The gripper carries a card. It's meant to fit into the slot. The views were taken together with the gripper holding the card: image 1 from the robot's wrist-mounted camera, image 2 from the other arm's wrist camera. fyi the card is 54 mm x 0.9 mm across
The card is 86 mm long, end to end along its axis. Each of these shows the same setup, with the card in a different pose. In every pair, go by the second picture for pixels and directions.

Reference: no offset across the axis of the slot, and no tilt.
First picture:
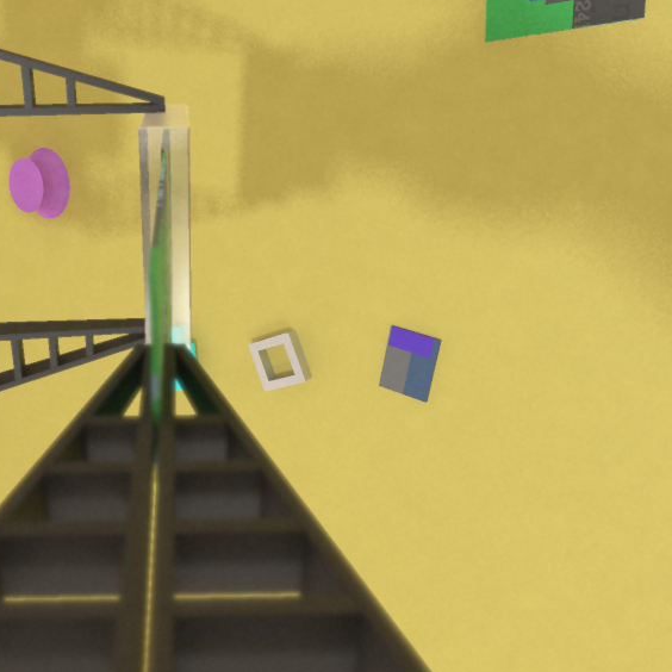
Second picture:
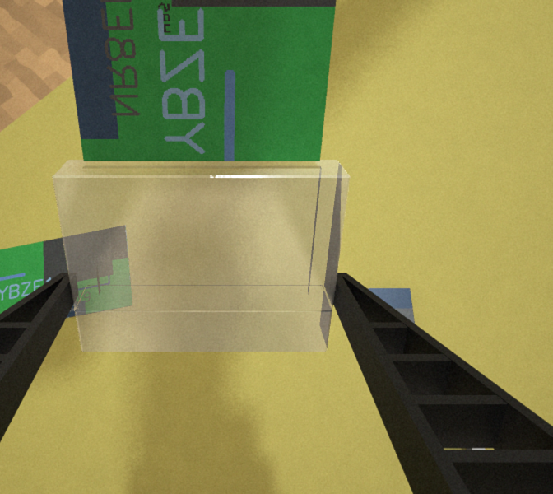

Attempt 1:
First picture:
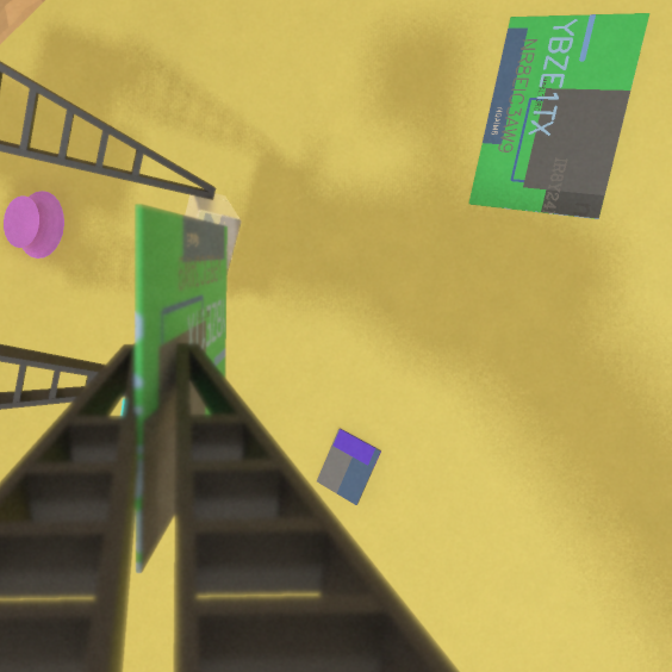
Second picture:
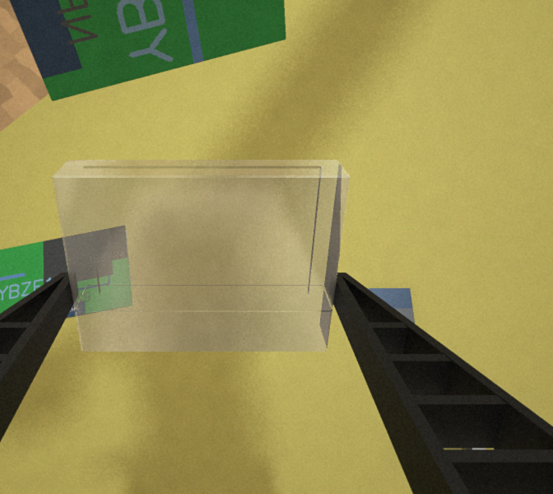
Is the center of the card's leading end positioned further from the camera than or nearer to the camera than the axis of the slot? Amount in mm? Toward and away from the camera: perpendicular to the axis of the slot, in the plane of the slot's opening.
Further, 6.6 mm
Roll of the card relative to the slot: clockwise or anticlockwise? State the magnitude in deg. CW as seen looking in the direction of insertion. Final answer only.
Anticlockwise, 14°
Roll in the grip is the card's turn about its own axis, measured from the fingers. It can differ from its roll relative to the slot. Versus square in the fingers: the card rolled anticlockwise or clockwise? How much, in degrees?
Clockwise, 1°
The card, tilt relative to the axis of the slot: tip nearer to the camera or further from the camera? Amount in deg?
Further, 16°

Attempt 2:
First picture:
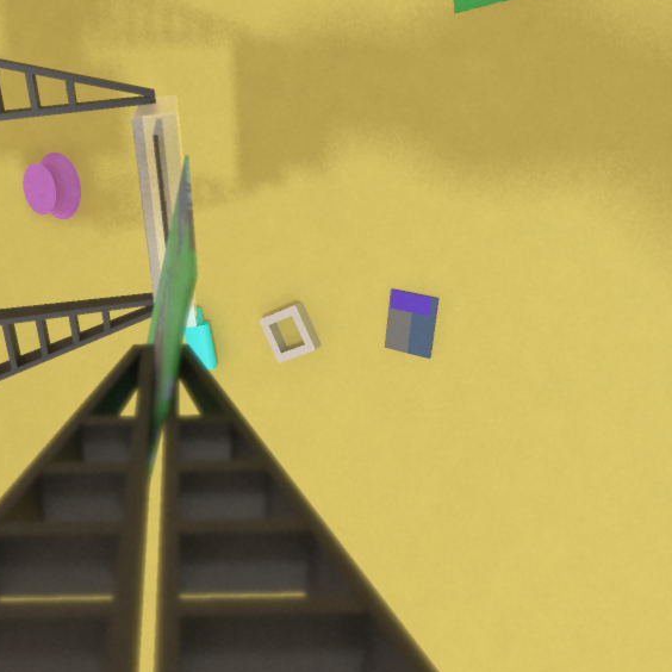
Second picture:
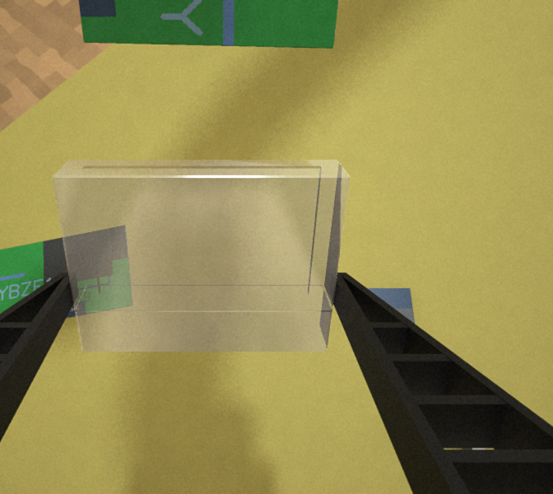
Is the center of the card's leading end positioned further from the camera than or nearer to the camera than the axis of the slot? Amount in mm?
Further, 0.3 mm
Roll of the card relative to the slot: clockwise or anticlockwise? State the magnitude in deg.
Clockwise, 17°
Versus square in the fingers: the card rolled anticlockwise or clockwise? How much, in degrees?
Clockwise, 12°
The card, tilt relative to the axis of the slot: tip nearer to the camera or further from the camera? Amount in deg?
0°

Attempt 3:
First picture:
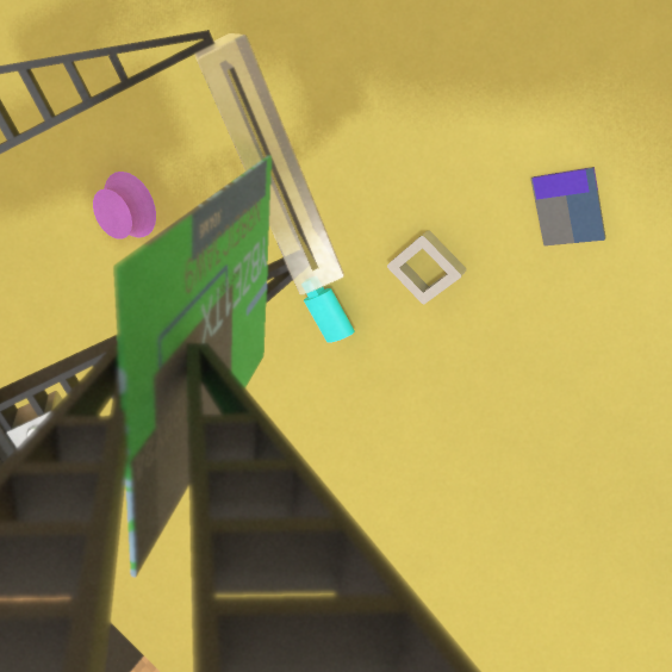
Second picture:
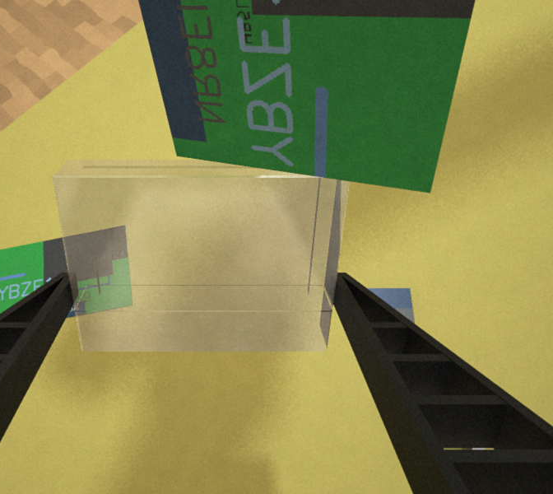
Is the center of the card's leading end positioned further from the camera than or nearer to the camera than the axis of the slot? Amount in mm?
Nearer, 9.7 mm
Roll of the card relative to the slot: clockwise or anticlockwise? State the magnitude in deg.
Clockwise, 25°
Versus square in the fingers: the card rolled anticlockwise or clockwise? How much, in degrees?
0°
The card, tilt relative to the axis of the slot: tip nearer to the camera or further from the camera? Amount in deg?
Further, 19°
